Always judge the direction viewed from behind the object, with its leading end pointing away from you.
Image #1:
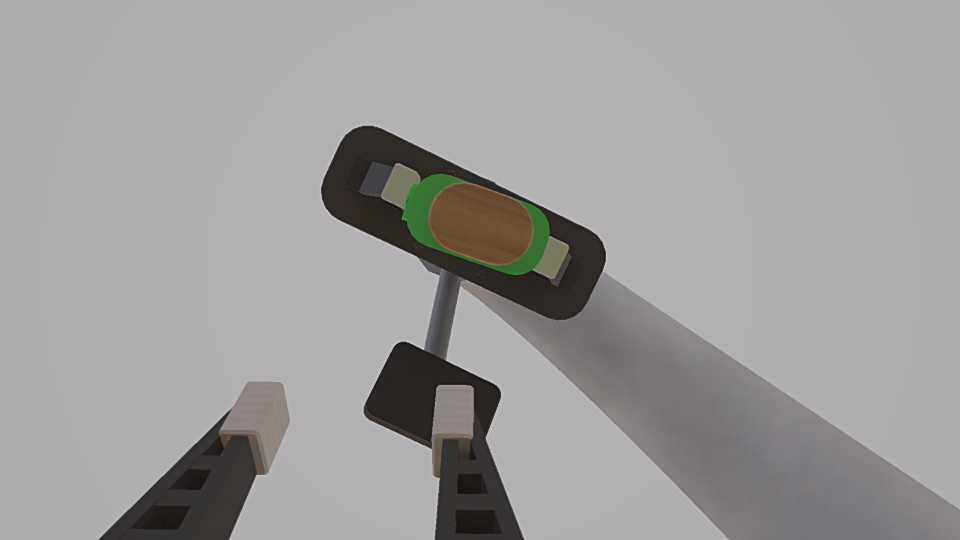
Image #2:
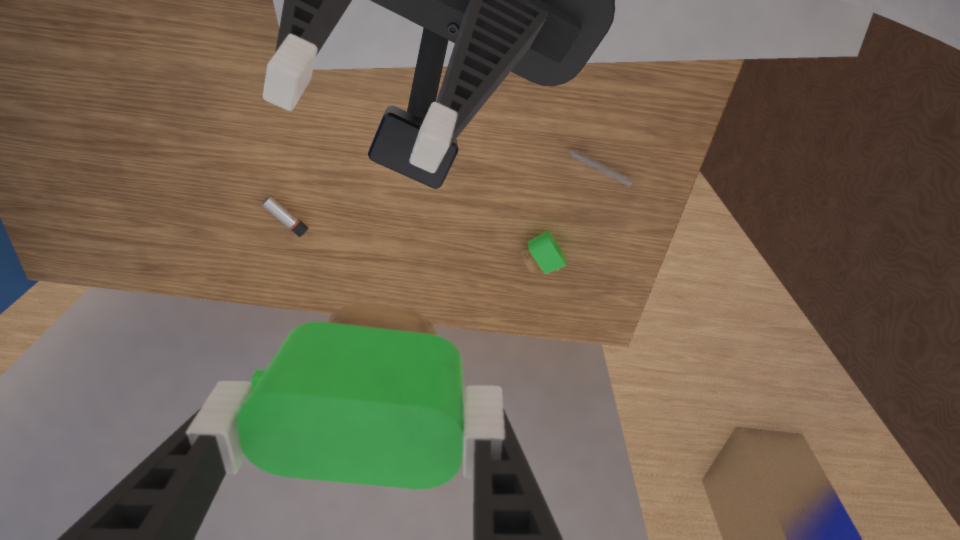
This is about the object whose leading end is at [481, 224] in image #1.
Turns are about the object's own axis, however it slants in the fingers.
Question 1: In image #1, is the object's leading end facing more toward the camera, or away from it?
Toward

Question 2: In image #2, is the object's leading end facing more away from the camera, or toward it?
Away

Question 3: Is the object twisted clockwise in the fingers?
Yes
